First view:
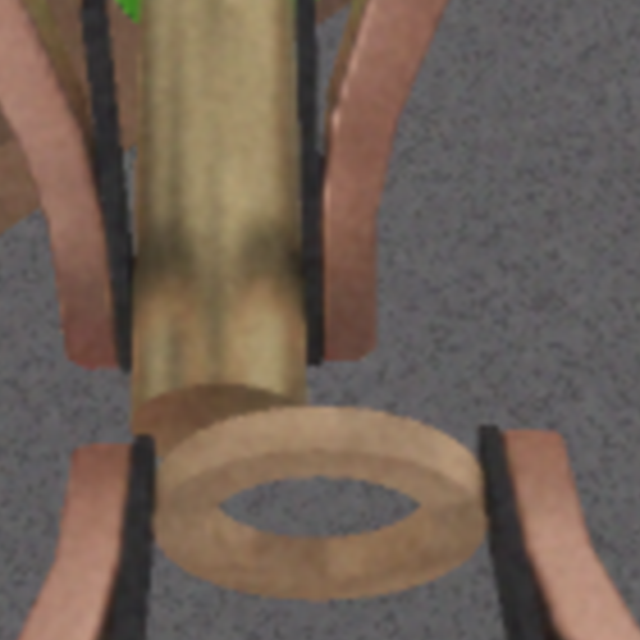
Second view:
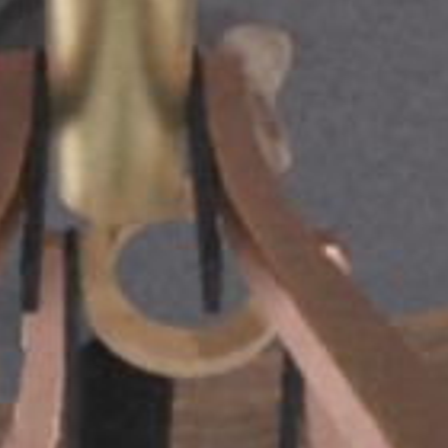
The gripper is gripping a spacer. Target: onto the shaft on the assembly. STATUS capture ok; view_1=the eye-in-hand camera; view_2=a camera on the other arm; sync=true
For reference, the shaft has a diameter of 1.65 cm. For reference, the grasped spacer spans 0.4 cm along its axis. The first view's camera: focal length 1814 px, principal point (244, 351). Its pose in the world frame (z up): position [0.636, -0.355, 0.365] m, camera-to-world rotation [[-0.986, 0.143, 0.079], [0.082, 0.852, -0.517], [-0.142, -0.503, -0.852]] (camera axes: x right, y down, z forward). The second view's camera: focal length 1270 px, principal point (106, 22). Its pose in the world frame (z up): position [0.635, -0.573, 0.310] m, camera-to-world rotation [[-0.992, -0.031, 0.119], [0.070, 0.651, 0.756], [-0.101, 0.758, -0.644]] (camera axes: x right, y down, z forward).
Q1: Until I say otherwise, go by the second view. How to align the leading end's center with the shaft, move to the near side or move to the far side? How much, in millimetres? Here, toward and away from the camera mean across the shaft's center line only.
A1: far side, 7.1 mm
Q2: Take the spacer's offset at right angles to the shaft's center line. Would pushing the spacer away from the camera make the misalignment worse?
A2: No
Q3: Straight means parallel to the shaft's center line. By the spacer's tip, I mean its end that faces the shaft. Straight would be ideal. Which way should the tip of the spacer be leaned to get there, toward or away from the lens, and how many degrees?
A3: Toward the lens, 2°
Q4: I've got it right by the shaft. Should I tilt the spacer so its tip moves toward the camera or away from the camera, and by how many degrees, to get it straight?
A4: Tip toward the camera, 2°
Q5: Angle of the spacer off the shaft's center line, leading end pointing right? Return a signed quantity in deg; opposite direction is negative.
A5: 1
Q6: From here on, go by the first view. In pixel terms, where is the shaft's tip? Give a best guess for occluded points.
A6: (219, 427)
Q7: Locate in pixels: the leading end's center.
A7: (318, 487)
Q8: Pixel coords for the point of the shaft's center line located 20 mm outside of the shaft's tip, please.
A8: (220, 629)
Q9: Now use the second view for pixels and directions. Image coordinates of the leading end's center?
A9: (185, 263)
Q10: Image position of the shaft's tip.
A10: (117, 170)
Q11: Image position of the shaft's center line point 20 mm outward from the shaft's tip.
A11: (116, 249)
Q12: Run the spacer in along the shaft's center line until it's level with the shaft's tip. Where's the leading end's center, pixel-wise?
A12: (188, 222)
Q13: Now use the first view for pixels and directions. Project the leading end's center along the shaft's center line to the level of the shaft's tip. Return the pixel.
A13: (314, 383)
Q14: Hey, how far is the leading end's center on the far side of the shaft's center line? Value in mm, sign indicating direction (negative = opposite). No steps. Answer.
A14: -7.8
